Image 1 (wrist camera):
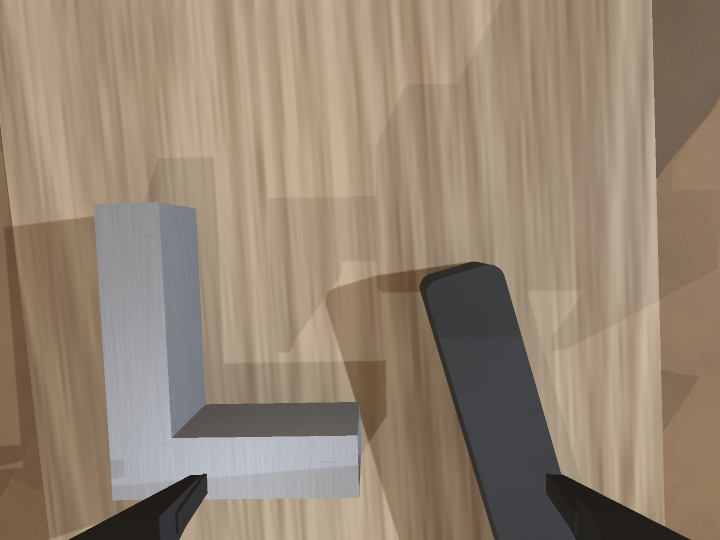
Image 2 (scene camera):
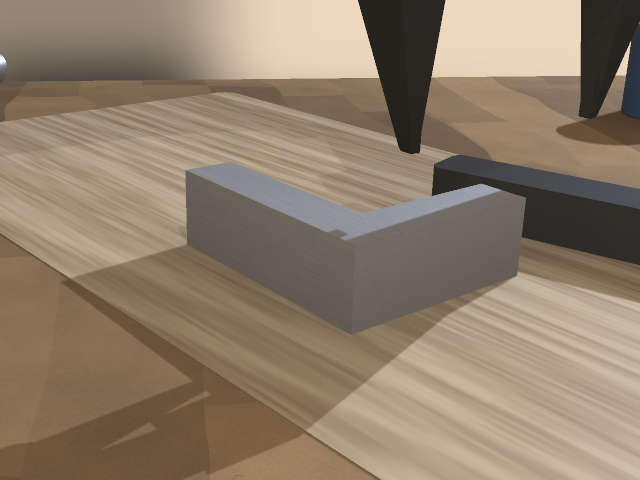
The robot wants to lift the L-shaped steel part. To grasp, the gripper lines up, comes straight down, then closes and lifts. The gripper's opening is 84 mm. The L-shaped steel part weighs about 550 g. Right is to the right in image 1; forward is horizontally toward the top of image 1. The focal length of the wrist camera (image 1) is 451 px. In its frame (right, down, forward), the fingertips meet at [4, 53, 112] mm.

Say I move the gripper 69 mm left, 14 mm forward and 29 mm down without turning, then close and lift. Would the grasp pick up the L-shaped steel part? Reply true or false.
true

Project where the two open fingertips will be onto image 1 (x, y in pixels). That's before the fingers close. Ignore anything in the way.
[26, 386] and [288, 384]

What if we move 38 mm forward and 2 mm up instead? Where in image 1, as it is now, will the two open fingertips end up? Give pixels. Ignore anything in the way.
[200, 336] and [553, 333]

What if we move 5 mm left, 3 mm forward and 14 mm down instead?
[208, 445] and [509, 444]
